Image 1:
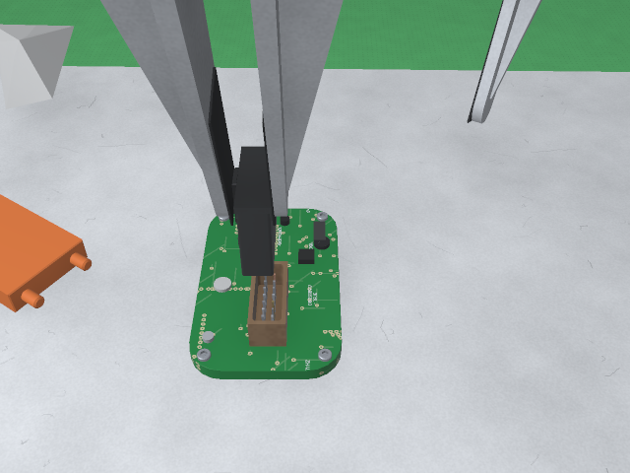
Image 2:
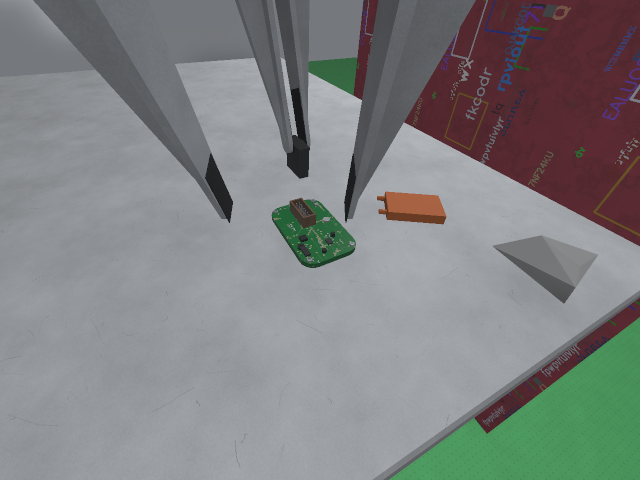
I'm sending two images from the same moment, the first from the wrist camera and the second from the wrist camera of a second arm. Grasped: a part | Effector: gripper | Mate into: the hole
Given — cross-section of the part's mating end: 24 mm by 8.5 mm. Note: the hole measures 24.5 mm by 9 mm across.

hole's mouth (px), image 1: [268, 291]
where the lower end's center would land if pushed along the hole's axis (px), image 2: [298, 201]
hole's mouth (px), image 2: [302, 207]
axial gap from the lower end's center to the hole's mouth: 29.9 mm
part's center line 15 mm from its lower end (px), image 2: [297, 154]
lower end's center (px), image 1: [260, 245]
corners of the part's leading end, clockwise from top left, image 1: [247, 217], [276, 217], [273, 276], [241, 276]
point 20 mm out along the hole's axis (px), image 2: [302, 187]
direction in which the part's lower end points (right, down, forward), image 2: [-0.02, 0.76, 0.64]
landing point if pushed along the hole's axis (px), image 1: [265, 315]
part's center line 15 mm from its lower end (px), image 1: [257, 205]
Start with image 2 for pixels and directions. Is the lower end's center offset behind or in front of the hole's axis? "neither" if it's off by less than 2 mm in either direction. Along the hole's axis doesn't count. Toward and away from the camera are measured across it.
behind
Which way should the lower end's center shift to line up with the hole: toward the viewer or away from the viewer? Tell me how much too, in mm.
9.3 mm toward
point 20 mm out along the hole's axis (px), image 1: [265, 246]
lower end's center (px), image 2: [297, 171]
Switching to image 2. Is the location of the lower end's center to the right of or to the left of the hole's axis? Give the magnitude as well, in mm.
3.8 mm left
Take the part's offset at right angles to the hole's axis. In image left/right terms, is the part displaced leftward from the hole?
Yes
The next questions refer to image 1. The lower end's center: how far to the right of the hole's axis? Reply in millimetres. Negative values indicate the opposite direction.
-1.6
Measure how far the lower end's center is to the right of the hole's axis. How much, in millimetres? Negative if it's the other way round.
-1.6
